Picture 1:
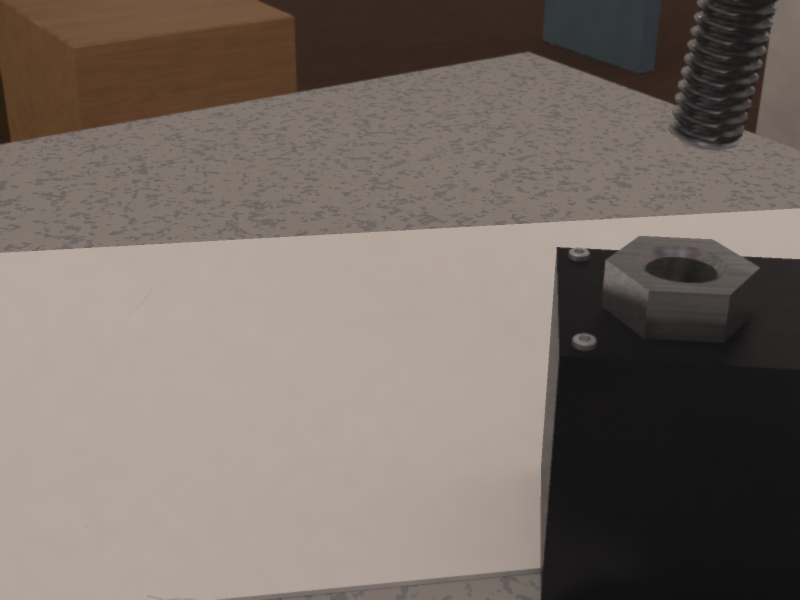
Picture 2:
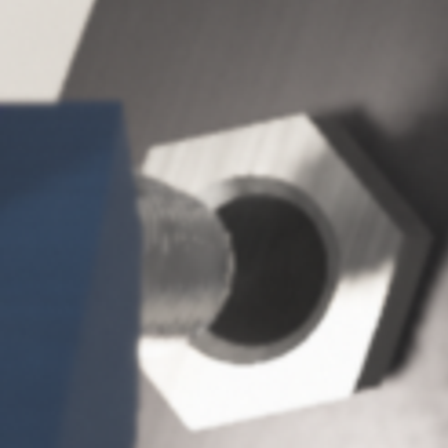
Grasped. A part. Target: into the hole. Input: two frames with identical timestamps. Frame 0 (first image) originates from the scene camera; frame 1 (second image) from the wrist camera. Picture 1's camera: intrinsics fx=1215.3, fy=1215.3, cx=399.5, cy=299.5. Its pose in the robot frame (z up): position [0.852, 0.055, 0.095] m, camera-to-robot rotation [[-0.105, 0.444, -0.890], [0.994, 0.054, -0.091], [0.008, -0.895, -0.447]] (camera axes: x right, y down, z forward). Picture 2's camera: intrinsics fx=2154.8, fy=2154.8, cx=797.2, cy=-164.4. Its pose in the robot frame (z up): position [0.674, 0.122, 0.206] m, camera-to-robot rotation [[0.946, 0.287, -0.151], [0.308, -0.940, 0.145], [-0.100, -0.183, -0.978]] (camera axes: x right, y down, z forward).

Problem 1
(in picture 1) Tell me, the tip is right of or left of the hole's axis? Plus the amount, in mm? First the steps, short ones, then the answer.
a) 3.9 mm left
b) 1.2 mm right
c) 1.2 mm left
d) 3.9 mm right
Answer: Tip at x=703, y=136, hole at x=682, y=263
Gap along the axis ≈ 30.7 mm
Pushed straight in, it lands at x=687, y=266
Its miss has a component of 5.3 px right
Scale that way ≈ 4.55 px/mm
Offset = 5.3 / 4.55 = 1.2 mm
Answer: b

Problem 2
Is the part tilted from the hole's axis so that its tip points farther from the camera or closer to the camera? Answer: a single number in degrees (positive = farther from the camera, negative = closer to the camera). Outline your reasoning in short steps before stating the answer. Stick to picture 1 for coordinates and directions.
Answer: If it were straight, the part would be seen about 72° from end-on
It's seen about 69° from end-on
Its tail end leans 72 - 69 = 3° closer to the camera, so its tip points farther from the camera
Answer: 3

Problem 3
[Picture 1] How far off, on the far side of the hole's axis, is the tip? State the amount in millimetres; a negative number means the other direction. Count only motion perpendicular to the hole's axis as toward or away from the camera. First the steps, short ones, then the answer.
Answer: Picture 1: tip at x=703, y=136, hole at x=682, y=263
Picture 2: tip at x=150, y=270, hole at x=248, y=270
Let g be the gap along the axis, d the offset away from picture 1's camera, and s the offset to the right in picture 1
s ≈ 1.2 mm
In picture 1 it looks 27.5 mm out along the axis: 0.91 g + 0.41 d = 27.5
In picture 2 it looks 8.7 mm out along the axis: 0.34 g + 0.82 d - 0.45 s = 8.7
Solving: g = 30.9 mm, d = -1.6 mm
Answer: -1.6

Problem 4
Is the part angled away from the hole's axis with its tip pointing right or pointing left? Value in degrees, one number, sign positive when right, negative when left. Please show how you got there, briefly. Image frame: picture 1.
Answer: Tip at x=703, y=136
20 mm back along its center line: x=726, y=46
If it were straight, that would be at x=715, y=43
The difference has a component of 11.7 px right
At about 5.0 px/mm, that's 11.7 / 5.0 = 2.3 mm
Its tail end leans asin(2.3 / 20) = 7° that way, so its tip points left
Answer: -7

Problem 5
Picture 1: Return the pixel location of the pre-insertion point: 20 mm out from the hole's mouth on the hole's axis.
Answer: x=692, y=180

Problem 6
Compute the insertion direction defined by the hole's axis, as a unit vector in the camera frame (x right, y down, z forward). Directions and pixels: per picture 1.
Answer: [-0.01, 0.89, 0.45]

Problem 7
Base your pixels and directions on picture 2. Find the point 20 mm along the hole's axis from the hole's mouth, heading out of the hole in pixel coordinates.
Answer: x=176, y=272

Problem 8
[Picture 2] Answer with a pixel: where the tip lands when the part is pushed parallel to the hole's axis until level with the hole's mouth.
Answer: x=264, y=266
